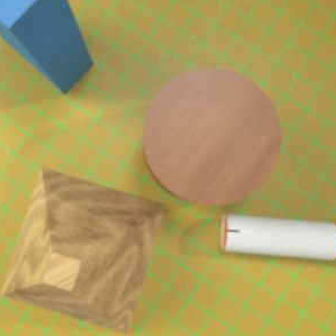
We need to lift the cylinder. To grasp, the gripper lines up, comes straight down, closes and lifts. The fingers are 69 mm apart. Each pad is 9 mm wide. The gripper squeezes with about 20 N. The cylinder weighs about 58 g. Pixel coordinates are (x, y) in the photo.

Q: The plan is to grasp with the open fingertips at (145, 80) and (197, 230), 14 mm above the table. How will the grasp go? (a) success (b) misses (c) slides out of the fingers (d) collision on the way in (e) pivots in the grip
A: a
